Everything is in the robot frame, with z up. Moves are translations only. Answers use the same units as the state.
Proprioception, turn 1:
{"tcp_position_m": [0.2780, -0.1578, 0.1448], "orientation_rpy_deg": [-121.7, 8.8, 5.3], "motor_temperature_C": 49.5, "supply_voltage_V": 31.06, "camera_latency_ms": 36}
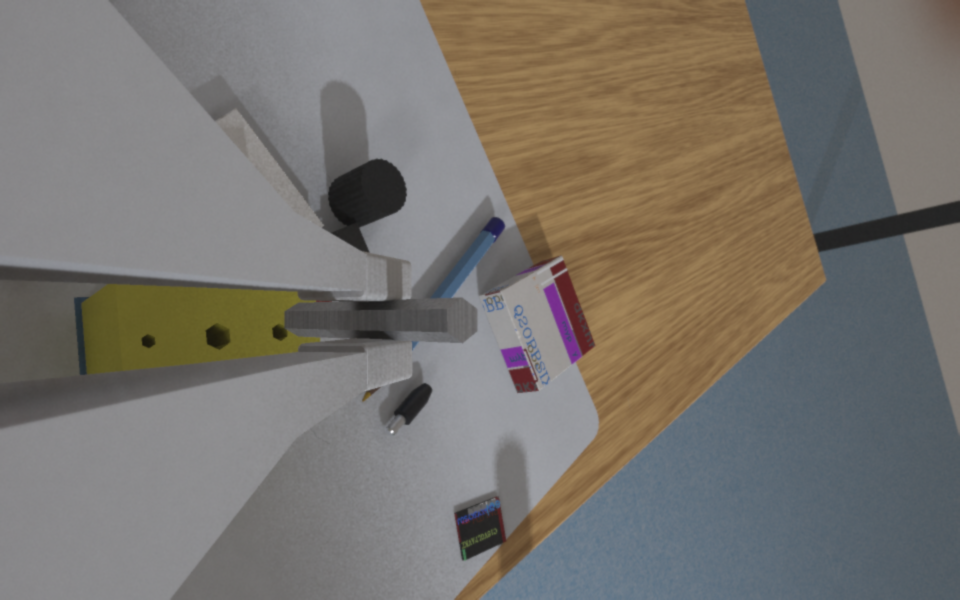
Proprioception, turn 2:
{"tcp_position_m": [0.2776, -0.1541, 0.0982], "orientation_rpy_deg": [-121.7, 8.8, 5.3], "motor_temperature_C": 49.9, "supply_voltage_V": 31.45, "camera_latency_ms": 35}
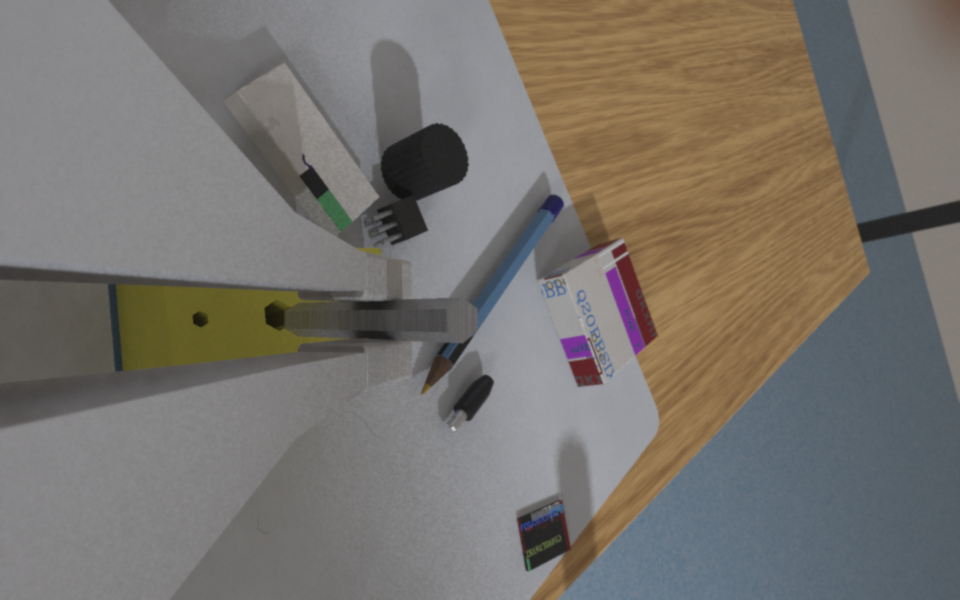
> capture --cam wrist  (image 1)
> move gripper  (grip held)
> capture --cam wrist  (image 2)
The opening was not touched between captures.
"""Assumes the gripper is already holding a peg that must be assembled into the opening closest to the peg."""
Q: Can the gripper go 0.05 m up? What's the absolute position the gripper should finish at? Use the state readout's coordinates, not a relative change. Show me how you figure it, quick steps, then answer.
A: Now at [0.2776, -0.1541, 0.0982]
Move by [0.0000, 0.0000, 0.0500]
x: 0.2776 + 0.0000 = 0.2776
y: -0.1541 + 0.0000 = -0.1541
z: 0.0982 + 0.0500 = 0.1482
Final answer: [0.2776, -0.1541, 0.1482]
